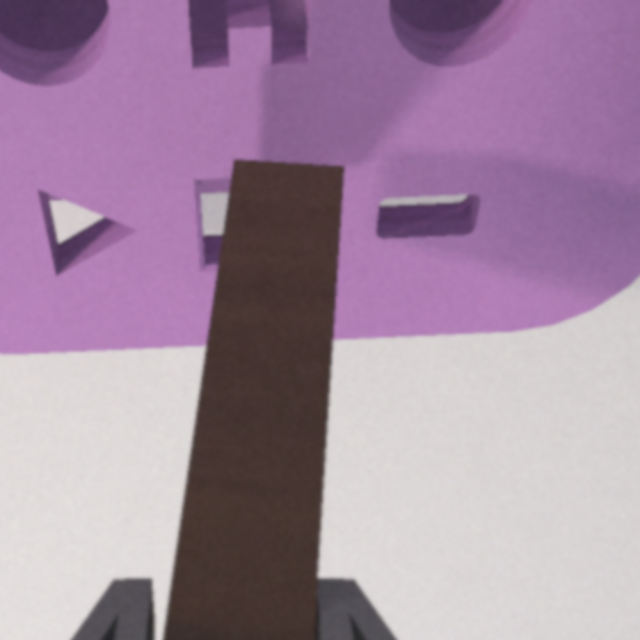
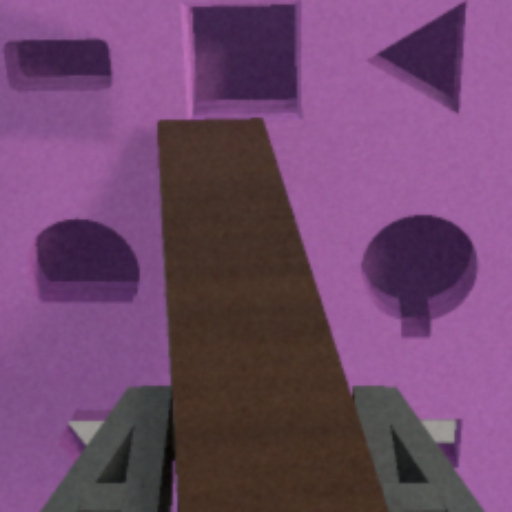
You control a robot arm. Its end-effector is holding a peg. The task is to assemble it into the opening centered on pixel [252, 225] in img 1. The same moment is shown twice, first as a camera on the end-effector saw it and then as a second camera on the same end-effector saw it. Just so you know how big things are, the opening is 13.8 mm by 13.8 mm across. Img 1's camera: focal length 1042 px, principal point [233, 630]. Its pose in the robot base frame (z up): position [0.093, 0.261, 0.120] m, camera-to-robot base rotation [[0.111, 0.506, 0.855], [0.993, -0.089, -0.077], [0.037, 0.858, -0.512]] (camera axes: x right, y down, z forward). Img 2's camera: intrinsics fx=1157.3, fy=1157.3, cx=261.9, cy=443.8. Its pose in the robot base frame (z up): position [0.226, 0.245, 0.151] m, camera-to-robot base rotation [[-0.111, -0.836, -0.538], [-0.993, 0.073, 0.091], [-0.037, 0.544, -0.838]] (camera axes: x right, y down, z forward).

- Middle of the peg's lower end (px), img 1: [286, 208]
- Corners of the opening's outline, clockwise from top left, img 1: [199, 183], [304, 178], [301, 263], [204, 268]
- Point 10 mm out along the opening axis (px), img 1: [255, 275]
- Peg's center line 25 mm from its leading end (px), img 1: [271, 355]
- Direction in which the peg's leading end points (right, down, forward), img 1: [0.09, -0.86, 0.50]
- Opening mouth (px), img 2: [242, 62]
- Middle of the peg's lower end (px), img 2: [210, 169]
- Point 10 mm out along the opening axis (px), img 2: [238, 84]
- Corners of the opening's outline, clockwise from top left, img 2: [186, 7], [295, 5], [296, 114], [192, 116]
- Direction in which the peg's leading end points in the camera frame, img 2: [-0.09, -0.53, 0.84]
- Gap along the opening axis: 10.5 mm
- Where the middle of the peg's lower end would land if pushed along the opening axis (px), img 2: [216, 142]
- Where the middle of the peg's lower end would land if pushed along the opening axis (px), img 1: [281, 154]
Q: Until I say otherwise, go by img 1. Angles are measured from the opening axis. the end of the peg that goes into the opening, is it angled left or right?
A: right
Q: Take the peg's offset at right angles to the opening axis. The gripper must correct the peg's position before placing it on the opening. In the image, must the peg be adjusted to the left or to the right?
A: To the left
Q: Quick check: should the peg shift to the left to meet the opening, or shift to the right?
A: It should shift to the left.
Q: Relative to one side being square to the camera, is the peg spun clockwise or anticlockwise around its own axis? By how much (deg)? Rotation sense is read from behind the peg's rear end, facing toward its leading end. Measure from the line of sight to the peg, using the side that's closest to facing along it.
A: 2° anticlockwise
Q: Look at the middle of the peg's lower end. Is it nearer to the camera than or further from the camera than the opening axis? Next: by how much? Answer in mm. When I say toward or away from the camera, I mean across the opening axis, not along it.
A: 10.2 mm nearer
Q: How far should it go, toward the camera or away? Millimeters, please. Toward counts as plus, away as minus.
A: -10.2 mm
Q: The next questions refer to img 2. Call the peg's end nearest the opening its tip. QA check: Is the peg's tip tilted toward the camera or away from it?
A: The tip is tilted 2° away from the camera.
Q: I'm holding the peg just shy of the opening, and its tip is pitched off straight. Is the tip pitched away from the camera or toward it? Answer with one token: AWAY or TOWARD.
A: AWAY
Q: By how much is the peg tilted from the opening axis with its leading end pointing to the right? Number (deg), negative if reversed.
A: -7
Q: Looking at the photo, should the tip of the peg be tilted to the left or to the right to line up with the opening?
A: To the right.
